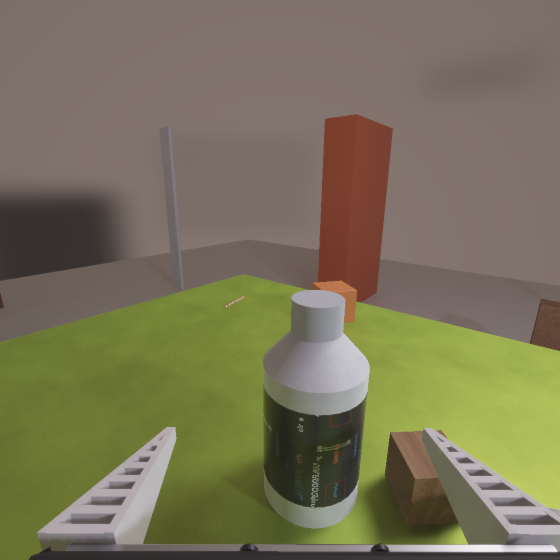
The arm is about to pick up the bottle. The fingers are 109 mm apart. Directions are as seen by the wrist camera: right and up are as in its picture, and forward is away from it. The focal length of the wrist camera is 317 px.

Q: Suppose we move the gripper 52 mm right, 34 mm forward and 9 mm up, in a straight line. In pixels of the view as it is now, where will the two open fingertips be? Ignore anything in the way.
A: (290, 386) and (489, 387)

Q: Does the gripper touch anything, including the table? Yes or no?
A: Yes
